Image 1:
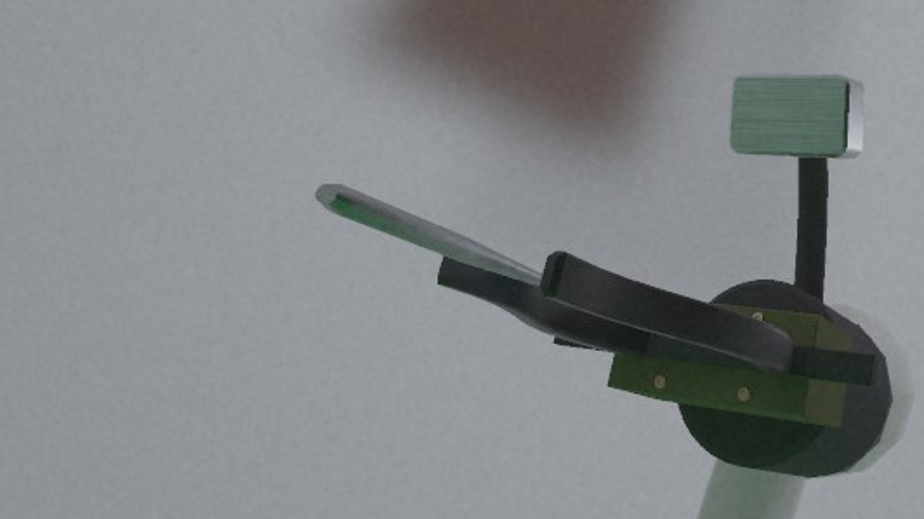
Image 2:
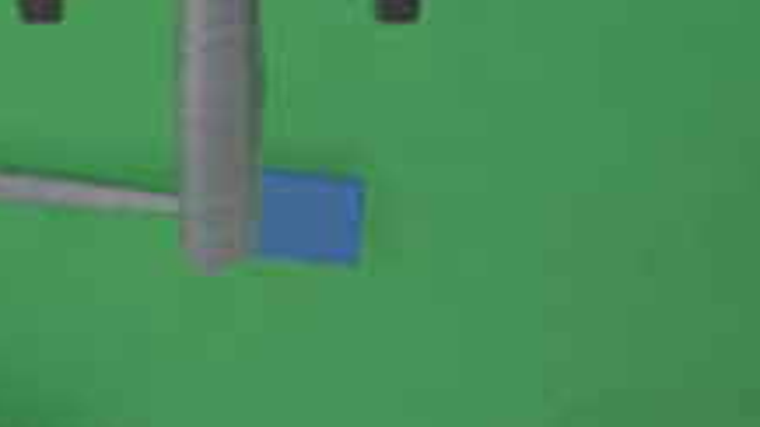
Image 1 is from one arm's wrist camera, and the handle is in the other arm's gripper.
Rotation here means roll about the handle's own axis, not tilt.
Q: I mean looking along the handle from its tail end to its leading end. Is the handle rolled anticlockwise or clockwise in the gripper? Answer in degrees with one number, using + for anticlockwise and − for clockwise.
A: +13.7
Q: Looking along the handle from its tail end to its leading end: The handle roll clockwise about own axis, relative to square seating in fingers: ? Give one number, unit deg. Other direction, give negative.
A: -13.7
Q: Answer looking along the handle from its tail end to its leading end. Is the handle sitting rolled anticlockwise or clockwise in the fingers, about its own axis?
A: anticlockwise
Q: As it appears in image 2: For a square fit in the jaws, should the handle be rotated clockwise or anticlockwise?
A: clockwise
